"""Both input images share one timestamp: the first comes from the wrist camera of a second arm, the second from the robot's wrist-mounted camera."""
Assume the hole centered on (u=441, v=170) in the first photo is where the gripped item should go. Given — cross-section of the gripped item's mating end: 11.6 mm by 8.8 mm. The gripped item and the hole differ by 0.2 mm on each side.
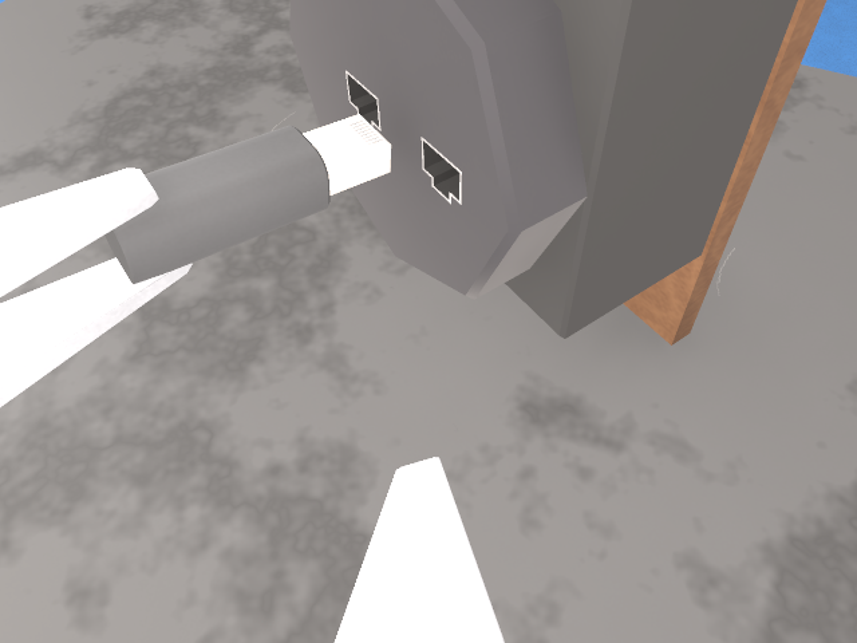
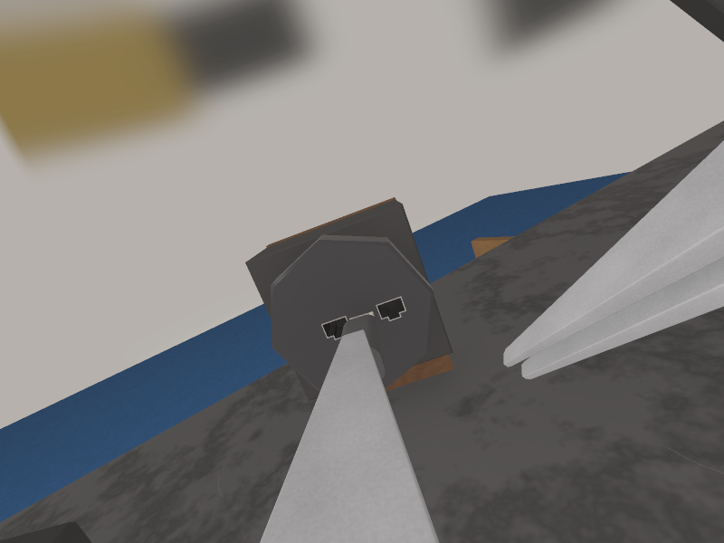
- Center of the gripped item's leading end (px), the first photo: [375, 142]
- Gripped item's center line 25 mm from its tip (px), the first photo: [262, 184]
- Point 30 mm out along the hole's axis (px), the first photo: [305, 235]
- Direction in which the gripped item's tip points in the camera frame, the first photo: [0.81, -0.41, 0.41]
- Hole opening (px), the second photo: [391, 308]
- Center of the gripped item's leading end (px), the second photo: [363, 321]
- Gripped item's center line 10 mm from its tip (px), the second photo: [362, 327]
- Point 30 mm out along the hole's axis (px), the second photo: [396, 332]
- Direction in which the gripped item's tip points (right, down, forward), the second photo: [0.02, -0.16, 0.99]
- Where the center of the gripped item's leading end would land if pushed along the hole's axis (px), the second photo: [363, 316]
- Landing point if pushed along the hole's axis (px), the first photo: [400, 131]
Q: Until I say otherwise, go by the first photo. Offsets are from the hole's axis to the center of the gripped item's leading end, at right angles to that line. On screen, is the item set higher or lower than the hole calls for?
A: higher
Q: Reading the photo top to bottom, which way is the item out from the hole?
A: Toward the top
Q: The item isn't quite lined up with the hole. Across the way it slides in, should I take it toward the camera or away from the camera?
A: toward
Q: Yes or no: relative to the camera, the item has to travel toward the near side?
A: Yes
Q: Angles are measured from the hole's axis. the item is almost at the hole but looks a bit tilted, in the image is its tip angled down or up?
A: its tip is angled down.
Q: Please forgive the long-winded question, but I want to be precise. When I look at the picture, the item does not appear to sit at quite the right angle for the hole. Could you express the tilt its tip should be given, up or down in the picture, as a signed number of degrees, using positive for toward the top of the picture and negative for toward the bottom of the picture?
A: +3°
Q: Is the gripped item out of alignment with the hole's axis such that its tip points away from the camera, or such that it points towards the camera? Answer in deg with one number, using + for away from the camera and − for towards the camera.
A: 3
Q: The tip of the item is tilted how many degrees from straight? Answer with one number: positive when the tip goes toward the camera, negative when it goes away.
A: -3°
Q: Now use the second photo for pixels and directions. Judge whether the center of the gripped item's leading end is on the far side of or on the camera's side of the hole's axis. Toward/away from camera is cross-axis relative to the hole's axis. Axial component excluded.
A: Far side
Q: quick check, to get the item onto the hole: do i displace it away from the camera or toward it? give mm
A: toward the camera, 3 mm
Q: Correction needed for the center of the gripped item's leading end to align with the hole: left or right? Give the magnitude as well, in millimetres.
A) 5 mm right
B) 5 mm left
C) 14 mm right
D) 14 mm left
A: C
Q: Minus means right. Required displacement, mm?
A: -14 mm
